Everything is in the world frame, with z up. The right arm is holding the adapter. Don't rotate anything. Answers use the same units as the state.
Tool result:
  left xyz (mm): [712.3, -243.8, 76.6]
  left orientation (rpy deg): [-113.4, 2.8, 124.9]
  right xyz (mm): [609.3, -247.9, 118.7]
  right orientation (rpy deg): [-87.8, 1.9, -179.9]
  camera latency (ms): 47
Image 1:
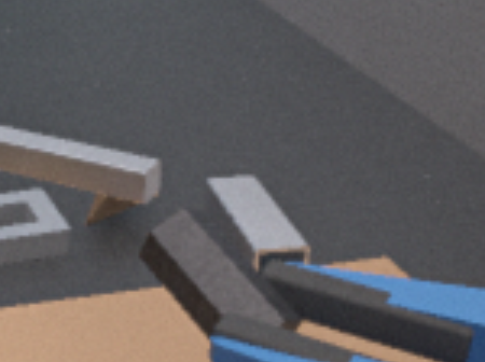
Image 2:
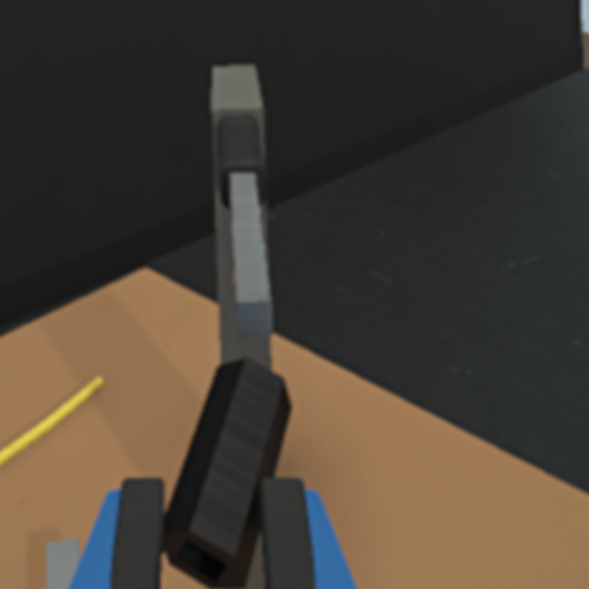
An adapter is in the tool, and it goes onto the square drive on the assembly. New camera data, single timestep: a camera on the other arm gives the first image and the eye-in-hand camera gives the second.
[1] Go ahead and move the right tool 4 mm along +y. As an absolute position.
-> [609.3, -243.9, 118.7]
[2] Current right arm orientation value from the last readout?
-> [-87.8, 1.9, -179.9]
